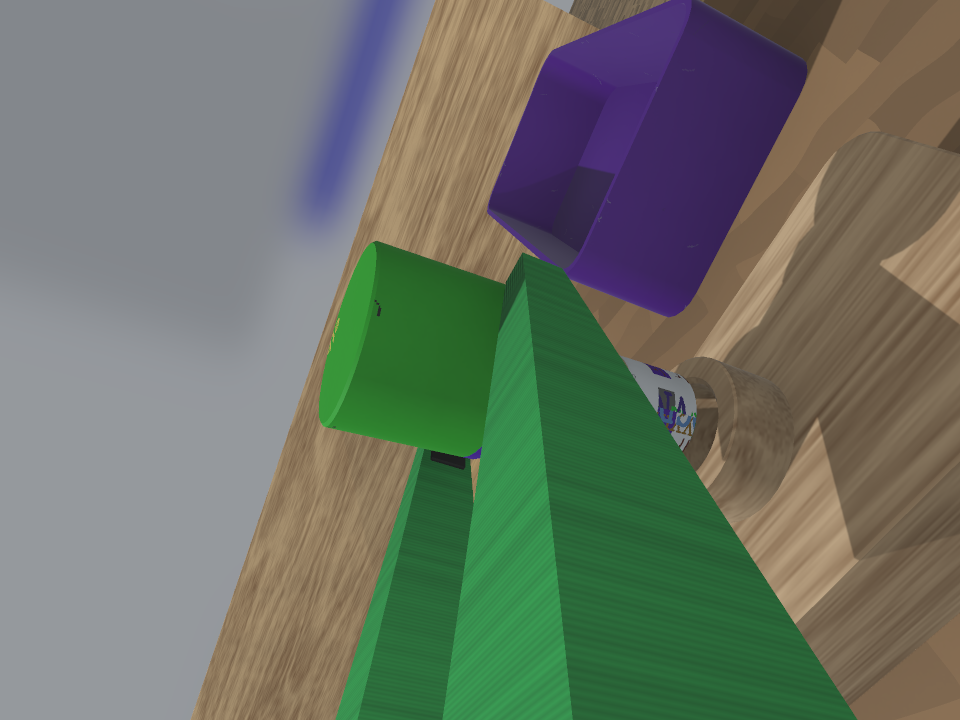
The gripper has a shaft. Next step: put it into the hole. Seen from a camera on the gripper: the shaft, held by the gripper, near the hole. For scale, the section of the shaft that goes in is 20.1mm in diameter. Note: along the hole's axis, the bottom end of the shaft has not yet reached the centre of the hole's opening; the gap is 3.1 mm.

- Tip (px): (665, 421)
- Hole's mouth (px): (679, 429)
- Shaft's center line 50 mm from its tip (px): (441, 358)
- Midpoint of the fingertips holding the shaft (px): (484, 354)
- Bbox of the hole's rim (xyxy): [649, 381, 714, 478]
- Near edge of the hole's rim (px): (710, 439)
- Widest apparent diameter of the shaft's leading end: 85 px
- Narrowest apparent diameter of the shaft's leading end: 56 px
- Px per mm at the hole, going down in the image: 4.9
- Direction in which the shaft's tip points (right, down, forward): [0.90, 0.26, 0.36]
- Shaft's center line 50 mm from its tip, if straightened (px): (438, 345)
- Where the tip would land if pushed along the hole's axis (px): (678, 425)
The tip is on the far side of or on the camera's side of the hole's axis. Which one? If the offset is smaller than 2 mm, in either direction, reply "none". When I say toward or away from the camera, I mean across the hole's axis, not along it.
none
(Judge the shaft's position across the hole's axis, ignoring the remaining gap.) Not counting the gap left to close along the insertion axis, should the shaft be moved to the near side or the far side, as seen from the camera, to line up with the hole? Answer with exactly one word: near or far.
near
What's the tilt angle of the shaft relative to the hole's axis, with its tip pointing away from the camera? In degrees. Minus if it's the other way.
+6
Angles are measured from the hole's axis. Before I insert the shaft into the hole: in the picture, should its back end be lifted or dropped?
Lifted
